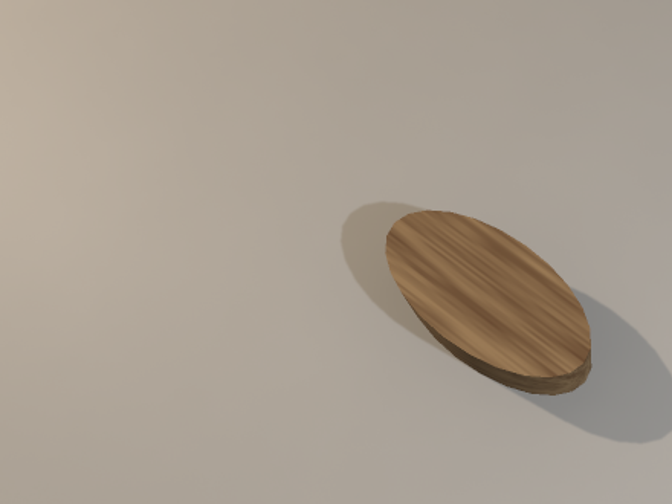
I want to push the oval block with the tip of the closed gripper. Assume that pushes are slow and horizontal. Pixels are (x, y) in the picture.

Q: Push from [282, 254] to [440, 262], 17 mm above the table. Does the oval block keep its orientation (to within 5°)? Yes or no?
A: No
